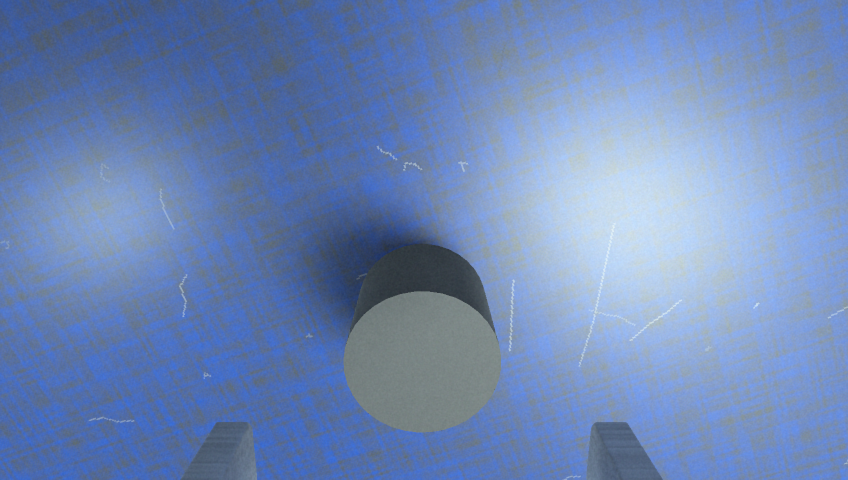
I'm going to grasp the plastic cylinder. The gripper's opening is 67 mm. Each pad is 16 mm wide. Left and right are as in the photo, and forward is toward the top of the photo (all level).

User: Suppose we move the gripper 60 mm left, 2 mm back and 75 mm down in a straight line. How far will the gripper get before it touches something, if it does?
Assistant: All the way
